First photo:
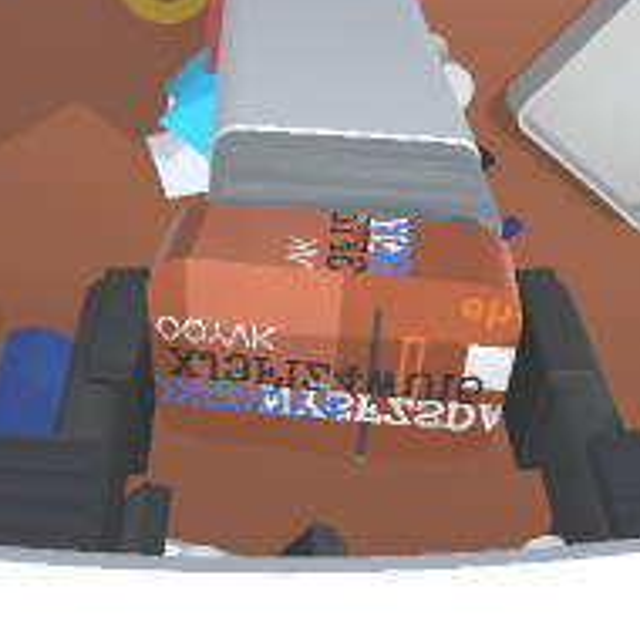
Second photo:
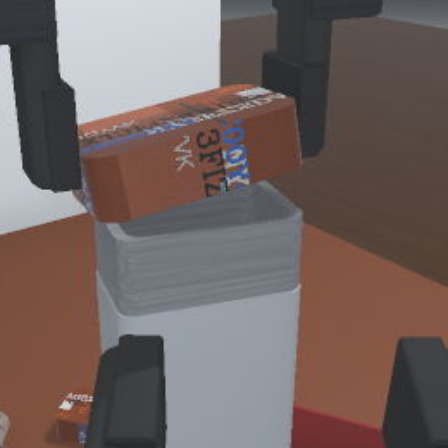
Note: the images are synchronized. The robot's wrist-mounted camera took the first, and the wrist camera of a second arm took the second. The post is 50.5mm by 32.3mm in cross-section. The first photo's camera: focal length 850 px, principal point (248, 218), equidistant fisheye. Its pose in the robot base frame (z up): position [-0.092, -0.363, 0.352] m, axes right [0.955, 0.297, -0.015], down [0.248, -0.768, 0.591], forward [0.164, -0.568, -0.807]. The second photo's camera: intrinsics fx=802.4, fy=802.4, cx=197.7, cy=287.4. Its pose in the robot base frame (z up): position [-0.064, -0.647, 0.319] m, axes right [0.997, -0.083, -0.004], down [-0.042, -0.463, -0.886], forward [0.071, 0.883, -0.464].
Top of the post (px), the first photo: (349, 276)
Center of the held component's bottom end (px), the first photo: (335, 307)
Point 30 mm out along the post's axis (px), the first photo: (364, 406)
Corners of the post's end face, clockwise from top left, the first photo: (206, 192), (508, 209), (468, 346), (202, 336)
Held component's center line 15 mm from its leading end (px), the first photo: (328, 365)
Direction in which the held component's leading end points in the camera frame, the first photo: [0.16, -0.51, 0.84]
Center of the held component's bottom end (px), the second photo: (185, 178)
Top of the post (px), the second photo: (196, 206)
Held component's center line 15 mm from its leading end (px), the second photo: (174, 121)
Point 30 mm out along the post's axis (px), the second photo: (195, 93)
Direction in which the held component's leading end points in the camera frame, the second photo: [0.17, 0.88, 0.44]
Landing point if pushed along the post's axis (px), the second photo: (185, 208)
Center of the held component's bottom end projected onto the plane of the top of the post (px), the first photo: (332, 275)
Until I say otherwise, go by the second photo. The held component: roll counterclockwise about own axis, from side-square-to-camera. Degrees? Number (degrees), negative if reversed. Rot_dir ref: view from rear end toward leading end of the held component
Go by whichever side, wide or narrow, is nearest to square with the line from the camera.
18
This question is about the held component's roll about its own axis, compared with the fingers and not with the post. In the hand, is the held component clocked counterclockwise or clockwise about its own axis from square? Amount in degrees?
0°
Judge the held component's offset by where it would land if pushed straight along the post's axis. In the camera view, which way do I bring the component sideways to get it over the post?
To the right
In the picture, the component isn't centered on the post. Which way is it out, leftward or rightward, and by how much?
Leftward, 3 mm
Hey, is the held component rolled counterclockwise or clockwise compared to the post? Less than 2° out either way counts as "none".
Counterclockwise
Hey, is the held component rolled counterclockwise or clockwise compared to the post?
Counterclockwise
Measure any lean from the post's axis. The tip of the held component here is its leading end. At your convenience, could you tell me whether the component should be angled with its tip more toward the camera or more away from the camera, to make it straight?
Away
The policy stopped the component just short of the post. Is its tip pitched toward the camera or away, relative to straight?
Its tip is pitched toward the camera.
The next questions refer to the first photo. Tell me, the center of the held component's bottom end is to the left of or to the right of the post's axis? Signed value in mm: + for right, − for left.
-3
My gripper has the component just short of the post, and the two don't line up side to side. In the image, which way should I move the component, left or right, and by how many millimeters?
Right, 3 mm
